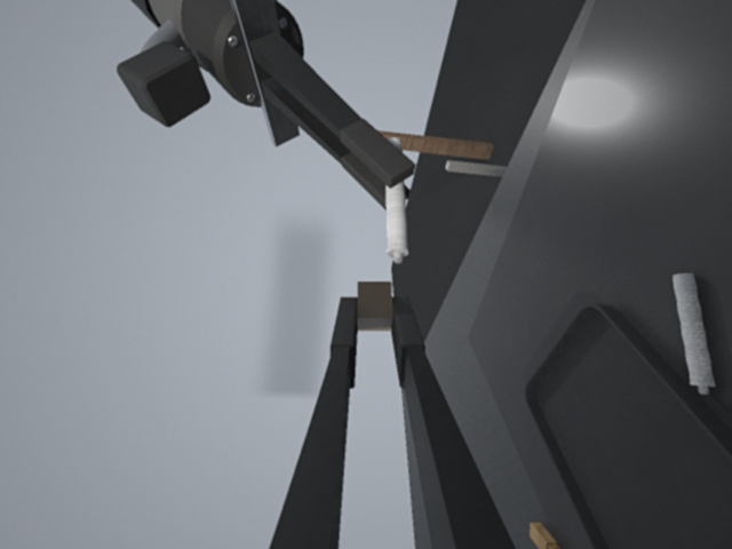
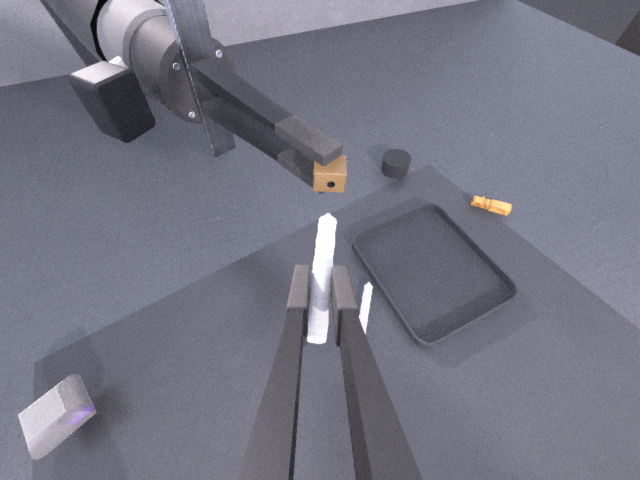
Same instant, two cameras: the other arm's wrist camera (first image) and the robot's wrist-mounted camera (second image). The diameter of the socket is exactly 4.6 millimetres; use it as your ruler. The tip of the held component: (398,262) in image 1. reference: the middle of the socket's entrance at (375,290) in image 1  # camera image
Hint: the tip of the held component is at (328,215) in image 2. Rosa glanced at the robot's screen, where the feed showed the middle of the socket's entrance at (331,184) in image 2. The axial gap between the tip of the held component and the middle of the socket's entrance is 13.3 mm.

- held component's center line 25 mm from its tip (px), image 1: (396,214)
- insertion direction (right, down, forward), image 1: [0.00, 0.90, -0.45]
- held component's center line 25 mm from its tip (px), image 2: (324,252)
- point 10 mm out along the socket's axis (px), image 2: (331,197)
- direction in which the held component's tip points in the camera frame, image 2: [0.10, -0.80, 0.59]
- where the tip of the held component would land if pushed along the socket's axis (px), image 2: (328,197)
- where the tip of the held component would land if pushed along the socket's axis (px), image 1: (399,289)
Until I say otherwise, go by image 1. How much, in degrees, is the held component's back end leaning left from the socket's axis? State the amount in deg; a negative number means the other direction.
-0.3
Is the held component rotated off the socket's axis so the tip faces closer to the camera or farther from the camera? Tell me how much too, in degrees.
5.1 degrees farther
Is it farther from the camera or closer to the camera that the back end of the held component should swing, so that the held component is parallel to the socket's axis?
farther
